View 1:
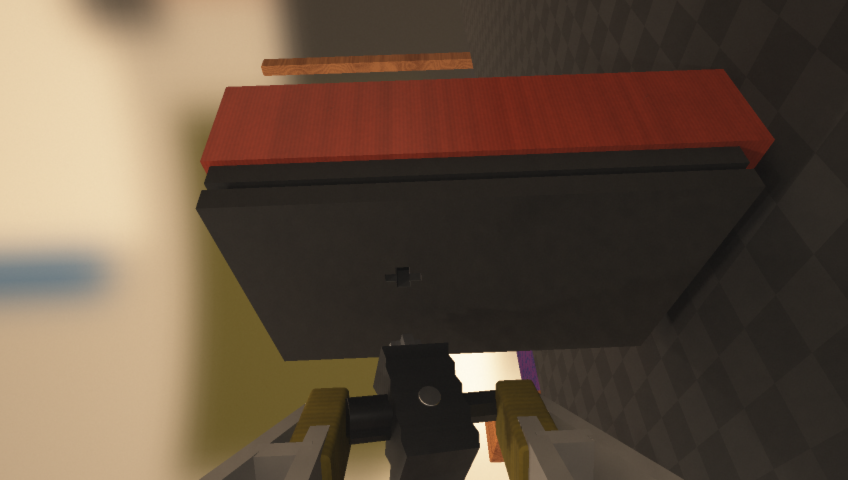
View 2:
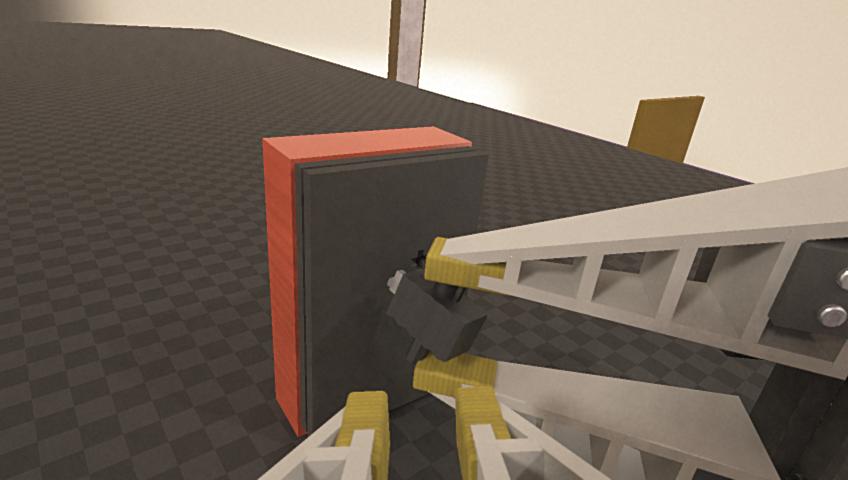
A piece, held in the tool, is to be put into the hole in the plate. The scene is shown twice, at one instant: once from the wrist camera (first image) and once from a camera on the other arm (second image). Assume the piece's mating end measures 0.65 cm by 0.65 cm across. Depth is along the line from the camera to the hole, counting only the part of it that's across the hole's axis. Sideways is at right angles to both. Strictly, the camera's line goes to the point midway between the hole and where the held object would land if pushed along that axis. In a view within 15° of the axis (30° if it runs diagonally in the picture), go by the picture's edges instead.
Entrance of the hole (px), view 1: (403, 277)
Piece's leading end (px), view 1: (404, 343)
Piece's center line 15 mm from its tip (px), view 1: (420, 406)
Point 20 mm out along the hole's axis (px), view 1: (404, 376)
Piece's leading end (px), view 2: (395, 279)
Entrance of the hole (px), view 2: (420, 260)
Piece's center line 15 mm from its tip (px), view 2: (433, 310)
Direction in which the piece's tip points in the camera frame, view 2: [-0.70, -0.52, 0.48]
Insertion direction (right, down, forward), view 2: [-0.57, -0.41, 0.71]
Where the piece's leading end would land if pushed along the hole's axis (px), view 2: (382, 268)
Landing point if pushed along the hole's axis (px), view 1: (403, 312)
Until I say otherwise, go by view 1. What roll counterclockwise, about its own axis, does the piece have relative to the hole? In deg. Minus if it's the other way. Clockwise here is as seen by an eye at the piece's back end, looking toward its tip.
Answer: -14
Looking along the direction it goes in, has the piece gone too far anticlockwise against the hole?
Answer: No
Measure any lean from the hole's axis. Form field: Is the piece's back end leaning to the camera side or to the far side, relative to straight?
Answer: The back end leans 13° to the camera side.
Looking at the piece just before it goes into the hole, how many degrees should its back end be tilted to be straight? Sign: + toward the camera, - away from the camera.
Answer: -13°
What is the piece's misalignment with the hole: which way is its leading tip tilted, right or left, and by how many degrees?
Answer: Left, 11 degrees
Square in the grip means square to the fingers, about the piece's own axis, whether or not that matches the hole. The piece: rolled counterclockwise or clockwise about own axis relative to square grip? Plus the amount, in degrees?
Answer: 12° clockwise
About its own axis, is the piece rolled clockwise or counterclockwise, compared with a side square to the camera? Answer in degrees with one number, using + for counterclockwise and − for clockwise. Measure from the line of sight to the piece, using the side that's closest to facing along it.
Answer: -19
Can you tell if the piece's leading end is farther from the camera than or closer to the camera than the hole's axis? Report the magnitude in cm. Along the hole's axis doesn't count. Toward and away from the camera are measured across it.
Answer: 1.38 cm farther
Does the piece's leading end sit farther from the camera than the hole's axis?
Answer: Yes
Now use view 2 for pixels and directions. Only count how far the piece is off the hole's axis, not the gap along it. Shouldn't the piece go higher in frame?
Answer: Yes
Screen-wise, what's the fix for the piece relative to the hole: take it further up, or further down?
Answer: Take it further up on the screen.
